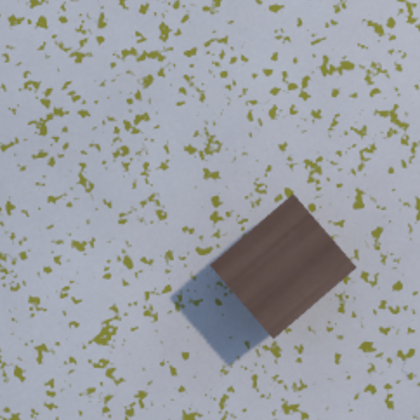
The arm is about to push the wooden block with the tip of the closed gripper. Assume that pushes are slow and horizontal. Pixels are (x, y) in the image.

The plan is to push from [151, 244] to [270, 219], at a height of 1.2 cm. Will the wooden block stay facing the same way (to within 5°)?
No
